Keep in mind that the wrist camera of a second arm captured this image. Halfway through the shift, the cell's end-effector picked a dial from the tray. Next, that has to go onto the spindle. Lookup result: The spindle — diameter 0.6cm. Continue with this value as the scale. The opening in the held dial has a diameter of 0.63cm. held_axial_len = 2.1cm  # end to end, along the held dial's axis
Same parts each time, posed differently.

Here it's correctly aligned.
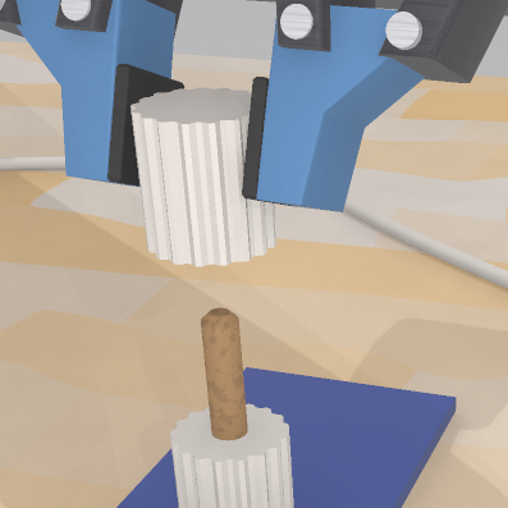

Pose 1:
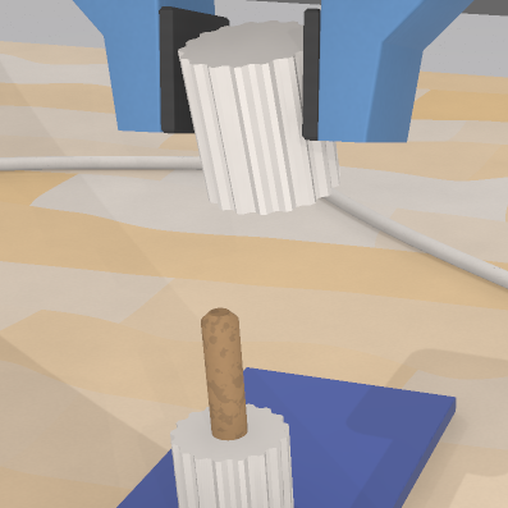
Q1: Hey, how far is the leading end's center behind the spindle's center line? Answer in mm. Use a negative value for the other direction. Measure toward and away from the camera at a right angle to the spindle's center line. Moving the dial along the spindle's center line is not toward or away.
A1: -4

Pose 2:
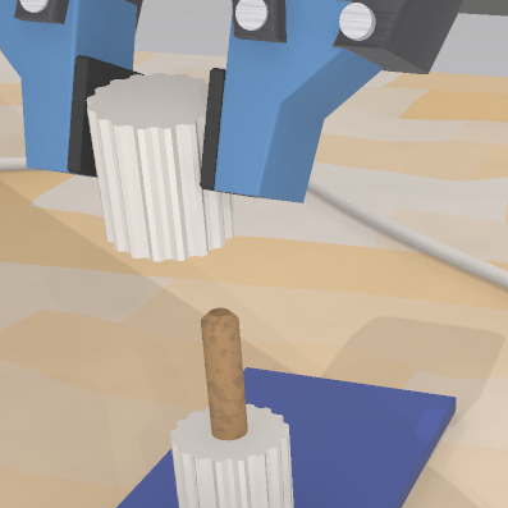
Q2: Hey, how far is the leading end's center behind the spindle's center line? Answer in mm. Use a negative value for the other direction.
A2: 4

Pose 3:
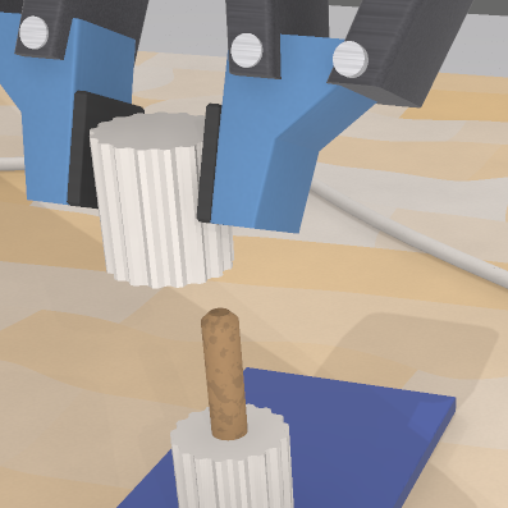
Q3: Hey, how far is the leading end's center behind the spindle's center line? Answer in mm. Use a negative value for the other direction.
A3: 3

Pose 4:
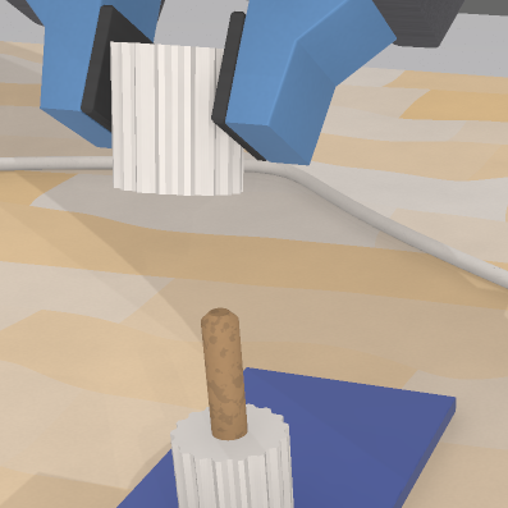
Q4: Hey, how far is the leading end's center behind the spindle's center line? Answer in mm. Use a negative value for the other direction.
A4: 7
